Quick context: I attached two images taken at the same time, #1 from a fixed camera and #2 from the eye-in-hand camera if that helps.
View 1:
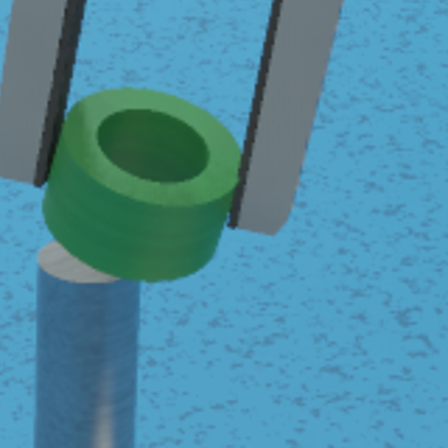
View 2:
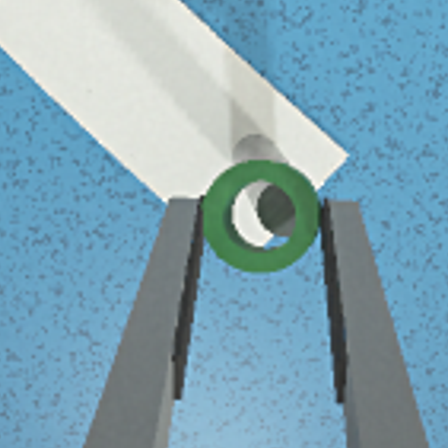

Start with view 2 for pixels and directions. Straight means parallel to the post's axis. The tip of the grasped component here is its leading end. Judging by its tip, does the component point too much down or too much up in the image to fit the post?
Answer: down
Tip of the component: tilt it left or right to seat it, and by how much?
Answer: Left by 13°
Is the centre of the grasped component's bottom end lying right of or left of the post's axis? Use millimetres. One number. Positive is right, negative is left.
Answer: -4
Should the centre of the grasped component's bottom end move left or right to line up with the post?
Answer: right
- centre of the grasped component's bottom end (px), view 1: [129, 223]
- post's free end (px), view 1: [89, 258]
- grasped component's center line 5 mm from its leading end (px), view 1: [141, 183]
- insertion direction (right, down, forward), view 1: [-0.01, 0.89, 0.45]
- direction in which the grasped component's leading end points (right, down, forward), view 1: [-0.20, 0.75, 0.63]
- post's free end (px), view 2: [287, 207]
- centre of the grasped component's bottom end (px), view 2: [267, 213]
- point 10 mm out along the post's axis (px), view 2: [296, 222]
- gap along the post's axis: 4 mm
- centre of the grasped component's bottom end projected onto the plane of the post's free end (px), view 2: [264, 208]
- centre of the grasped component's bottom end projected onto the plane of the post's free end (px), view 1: [128, 263]
